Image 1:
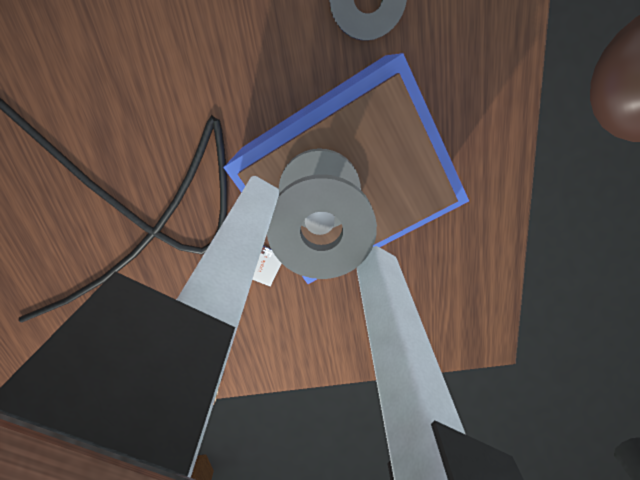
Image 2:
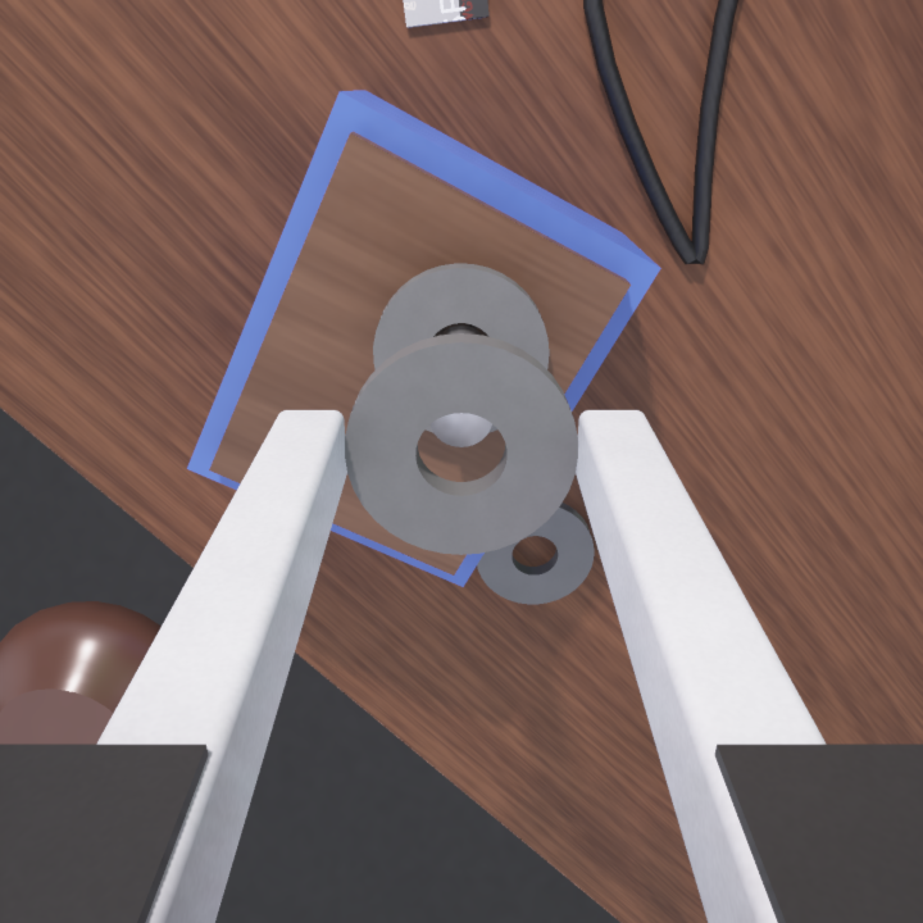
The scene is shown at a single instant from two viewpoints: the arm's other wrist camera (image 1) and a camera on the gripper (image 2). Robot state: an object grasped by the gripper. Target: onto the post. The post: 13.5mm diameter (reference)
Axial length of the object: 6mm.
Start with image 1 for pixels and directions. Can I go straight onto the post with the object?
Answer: Yes. It's lined up and straight, so guide it straight on.
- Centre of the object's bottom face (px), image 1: (321, 226)
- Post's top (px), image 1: (319, 221)
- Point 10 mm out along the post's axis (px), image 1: (319, 230)
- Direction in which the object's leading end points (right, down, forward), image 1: [0.00, -0.43, 0.90]
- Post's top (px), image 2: (461, 418)
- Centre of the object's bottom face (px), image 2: (461, 442)
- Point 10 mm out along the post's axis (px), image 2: (461, 437)
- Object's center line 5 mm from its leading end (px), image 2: (461, 453)
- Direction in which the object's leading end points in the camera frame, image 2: [0.00, -0.43, 0.90]
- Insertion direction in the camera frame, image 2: [0.00, -0.43, 0.90]
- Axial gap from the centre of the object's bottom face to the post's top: 9 mm
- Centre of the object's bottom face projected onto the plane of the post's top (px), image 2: (461, 425)
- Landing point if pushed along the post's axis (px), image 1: (321, 218)
